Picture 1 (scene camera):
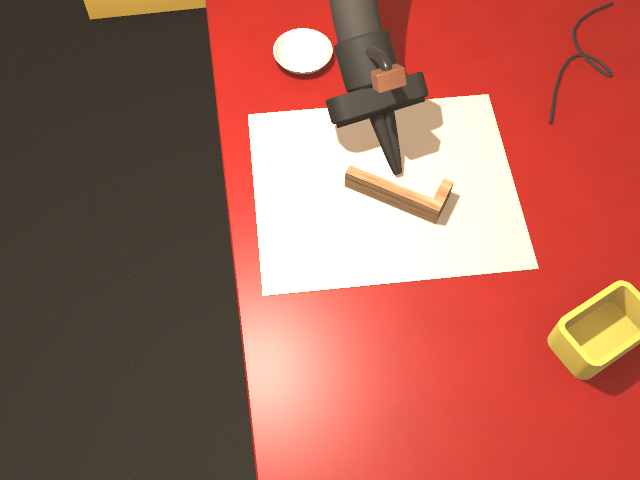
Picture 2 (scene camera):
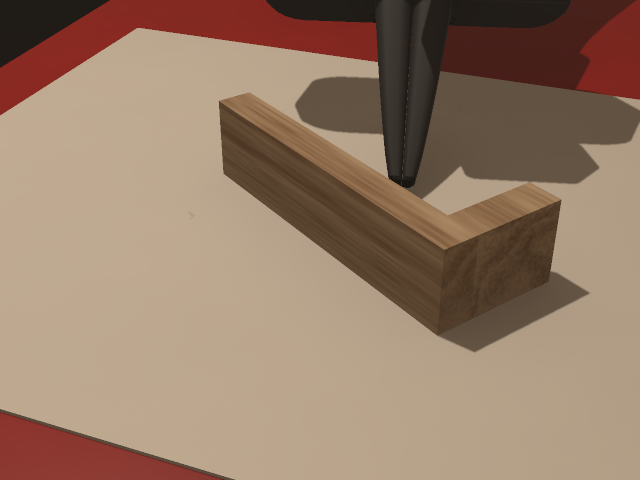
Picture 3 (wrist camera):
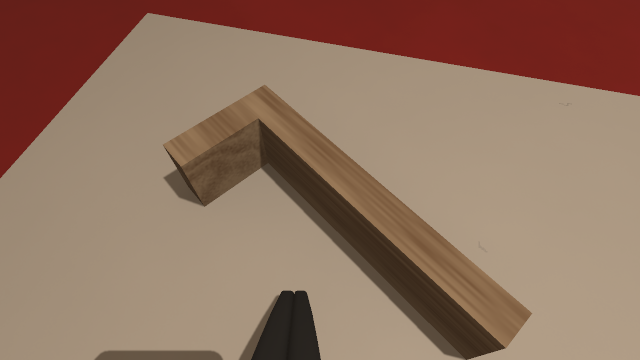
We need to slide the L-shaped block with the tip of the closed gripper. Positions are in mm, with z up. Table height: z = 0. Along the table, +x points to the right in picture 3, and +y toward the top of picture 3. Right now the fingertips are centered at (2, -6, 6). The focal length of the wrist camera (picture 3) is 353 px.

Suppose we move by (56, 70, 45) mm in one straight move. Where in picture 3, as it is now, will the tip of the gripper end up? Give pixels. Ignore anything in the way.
(439, 81)

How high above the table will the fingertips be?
50 mm

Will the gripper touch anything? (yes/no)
yes
